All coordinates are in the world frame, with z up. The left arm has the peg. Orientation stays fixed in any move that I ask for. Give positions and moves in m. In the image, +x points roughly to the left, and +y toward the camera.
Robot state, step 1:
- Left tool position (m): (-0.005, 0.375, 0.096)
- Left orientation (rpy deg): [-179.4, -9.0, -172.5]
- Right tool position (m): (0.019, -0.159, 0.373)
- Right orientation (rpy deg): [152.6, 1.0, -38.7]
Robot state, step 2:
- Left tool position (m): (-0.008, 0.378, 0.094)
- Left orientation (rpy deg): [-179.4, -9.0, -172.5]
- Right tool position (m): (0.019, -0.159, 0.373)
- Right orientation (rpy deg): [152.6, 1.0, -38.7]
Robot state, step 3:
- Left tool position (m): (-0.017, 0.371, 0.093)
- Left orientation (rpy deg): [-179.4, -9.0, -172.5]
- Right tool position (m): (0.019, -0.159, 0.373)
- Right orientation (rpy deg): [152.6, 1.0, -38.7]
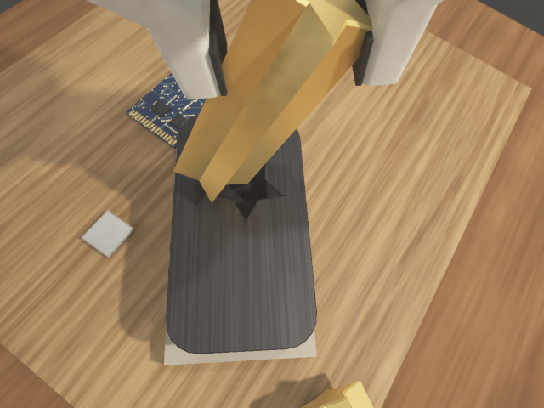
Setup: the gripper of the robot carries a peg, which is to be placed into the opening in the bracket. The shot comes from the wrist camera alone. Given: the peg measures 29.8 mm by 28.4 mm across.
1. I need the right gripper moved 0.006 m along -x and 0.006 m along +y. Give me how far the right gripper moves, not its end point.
(-0.006, 0.006, 0.000)
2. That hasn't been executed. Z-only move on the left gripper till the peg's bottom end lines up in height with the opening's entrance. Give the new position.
(-0.017, 0.371, 0.086)
